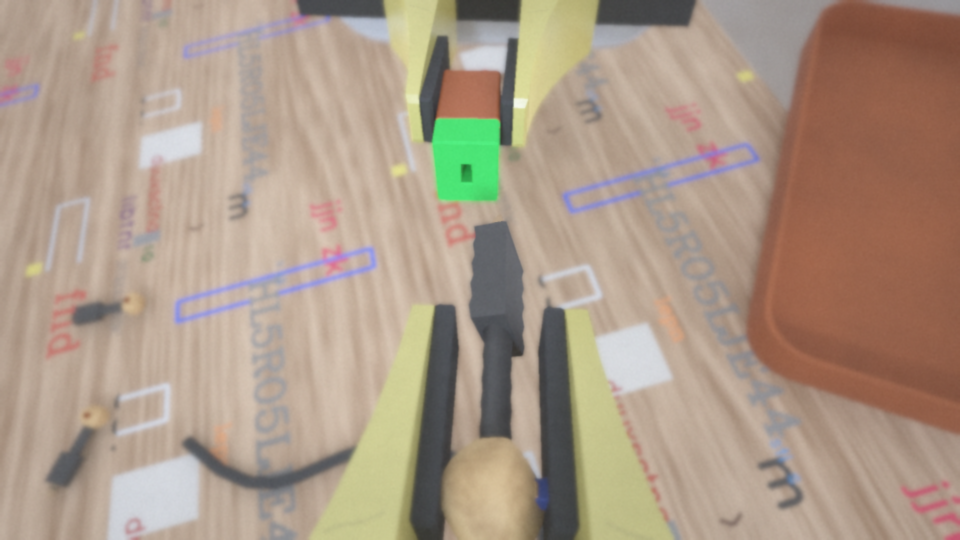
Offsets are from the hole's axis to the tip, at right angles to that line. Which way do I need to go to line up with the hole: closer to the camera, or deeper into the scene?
Deeper into the scene.
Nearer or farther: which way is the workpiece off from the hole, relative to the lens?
Nearer
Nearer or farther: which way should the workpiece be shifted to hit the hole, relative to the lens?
Farther
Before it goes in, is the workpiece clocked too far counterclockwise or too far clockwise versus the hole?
counterclockwise
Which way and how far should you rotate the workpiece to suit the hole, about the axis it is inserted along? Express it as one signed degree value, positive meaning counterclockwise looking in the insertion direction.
-15°
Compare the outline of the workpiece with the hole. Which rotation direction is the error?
Counterclockwise
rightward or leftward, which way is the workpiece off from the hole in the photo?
rightward
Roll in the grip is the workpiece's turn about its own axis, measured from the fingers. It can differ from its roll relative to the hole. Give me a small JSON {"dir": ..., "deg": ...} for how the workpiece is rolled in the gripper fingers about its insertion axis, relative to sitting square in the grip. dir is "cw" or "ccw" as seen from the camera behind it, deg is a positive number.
{"dir": "ccw", "deg": 15}
